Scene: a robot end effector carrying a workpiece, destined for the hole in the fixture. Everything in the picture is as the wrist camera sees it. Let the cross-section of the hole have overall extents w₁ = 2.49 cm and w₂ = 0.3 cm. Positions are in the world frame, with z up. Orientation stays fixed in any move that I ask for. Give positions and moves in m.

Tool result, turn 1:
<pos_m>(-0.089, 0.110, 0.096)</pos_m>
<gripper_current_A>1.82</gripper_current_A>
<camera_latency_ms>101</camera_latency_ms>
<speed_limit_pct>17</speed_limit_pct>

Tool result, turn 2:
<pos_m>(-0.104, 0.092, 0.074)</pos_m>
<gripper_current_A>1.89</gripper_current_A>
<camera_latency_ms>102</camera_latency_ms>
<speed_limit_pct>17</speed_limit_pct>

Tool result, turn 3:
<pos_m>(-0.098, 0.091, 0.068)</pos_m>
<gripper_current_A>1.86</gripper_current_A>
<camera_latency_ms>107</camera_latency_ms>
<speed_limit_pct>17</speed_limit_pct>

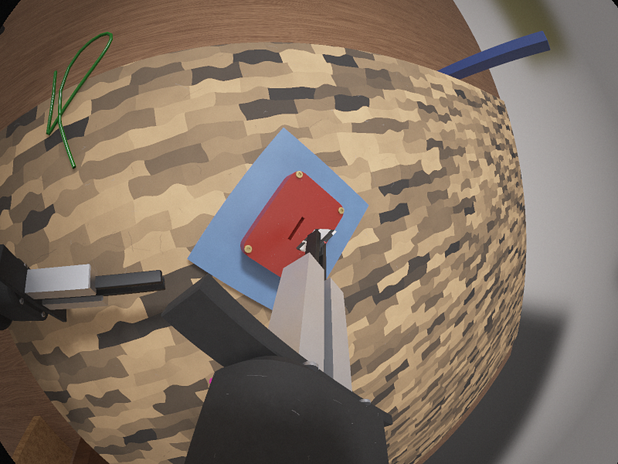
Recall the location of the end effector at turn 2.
(-0.104, 0.092, 0.074)

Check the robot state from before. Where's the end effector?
(-0.098, 0.091, 0.068)
